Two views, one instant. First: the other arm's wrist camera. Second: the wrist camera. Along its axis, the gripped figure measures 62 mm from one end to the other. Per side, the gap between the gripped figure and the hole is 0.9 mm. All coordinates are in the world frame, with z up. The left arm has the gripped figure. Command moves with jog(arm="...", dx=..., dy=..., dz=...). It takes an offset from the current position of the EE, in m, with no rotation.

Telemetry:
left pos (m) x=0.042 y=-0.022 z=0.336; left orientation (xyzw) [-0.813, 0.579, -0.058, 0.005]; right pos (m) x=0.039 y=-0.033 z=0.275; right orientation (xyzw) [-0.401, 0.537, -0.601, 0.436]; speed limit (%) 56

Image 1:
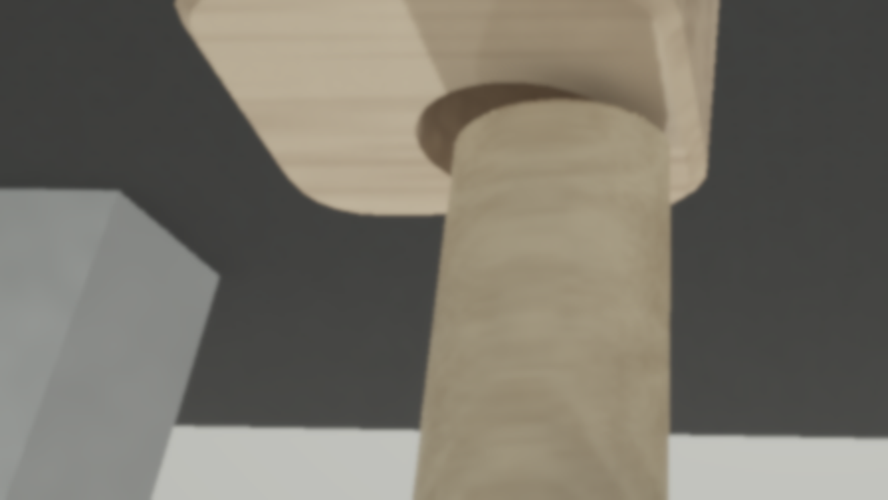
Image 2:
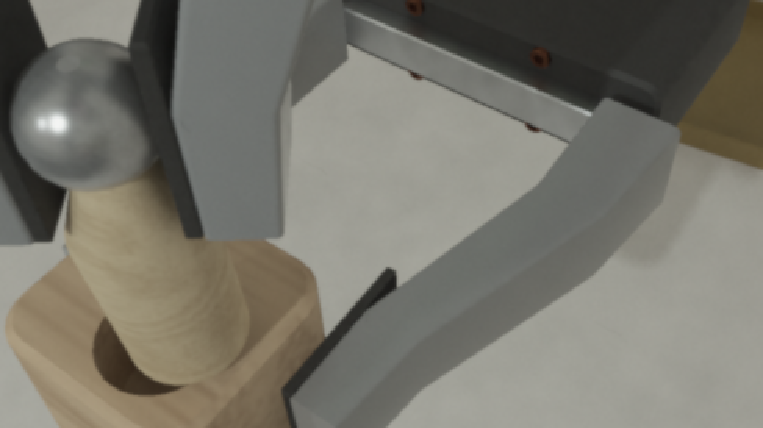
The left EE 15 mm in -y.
jog(arm="left", dx=0.000, dy=-0.015, dz=0.000)
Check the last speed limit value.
56%
